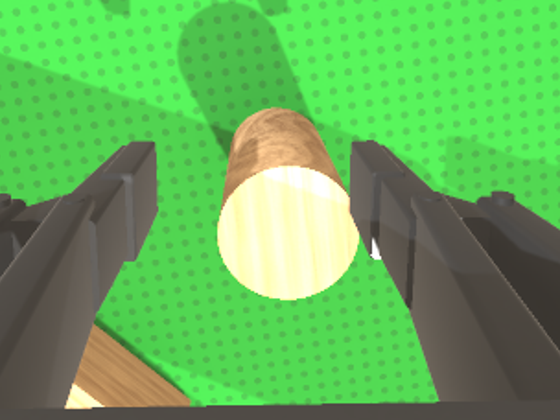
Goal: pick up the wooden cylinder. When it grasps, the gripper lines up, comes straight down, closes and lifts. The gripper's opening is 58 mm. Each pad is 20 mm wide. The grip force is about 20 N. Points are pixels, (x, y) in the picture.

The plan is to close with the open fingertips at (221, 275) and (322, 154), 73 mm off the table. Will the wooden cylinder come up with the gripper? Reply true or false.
true
